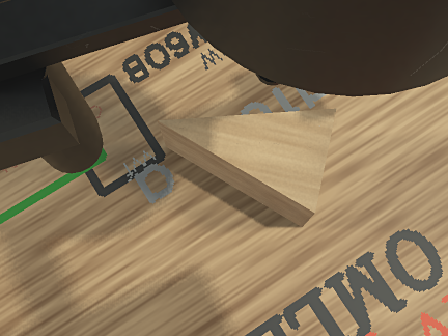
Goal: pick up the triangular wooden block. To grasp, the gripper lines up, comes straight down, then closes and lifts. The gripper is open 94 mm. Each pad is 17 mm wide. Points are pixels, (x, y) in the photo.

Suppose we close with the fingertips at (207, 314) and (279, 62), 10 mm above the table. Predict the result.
It's held firmly, and lifts cleanly.
